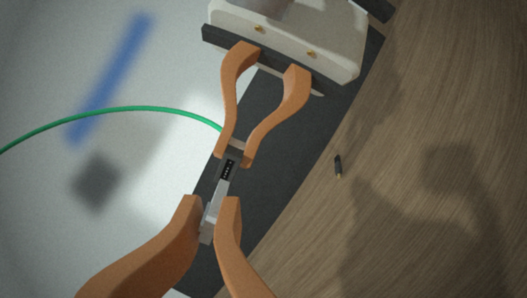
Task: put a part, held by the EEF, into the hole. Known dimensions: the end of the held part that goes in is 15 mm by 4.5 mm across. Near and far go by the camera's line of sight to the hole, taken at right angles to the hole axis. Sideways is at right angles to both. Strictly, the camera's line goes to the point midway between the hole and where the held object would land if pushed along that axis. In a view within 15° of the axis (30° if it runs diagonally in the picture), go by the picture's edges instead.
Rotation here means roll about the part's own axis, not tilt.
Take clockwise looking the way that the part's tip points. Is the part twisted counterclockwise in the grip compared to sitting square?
no

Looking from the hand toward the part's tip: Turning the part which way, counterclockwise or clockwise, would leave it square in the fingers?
counterclockwise

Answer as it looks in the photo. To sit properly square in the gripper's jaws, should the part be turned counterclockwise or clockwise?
counterclockwise

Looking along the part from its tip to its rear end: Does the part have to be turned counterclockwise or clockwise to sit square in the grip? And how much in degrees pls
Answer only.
24.5° clockwise
